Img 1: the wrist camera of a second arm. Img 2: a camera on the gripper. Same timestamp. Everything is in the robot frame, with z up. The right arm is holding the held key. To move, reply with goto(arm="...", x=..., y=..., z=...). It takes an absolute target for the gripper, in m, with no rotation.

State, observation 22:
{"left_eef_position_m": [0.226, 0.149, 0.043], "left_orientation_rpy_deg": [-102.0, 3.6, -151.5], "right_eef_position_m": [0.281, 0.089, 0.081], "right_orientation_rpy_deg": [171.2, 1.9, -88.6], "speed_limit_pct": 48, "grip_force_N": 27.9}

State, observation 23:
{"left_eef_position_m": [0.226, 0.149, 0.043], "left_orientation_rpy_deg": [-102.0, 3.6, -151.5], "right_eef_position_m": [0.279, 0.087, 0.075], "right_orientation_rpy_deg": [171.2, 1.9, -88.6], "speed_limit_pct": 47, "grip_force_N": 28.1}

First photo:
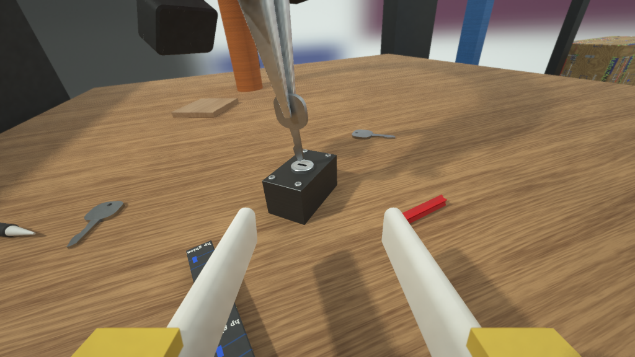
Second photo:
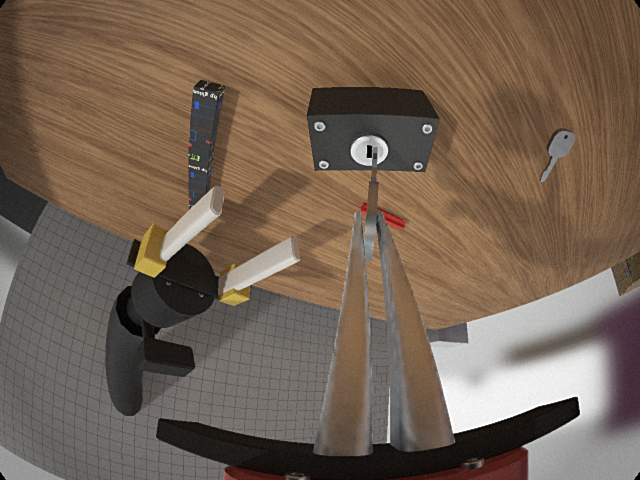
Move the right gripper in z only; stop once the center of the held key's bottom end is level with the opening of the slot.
goto(arm="right", x=0.279, y=0.087, z=0.073)

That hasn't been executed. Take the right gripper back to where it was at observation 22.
goto(arm="right", x=0.281, y=0.089, z=0.081)

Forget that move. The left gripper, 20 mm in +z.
goto(arm="left", x=0.226, y=0.149, z=0.063)

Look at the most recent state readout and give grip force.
28.1 N
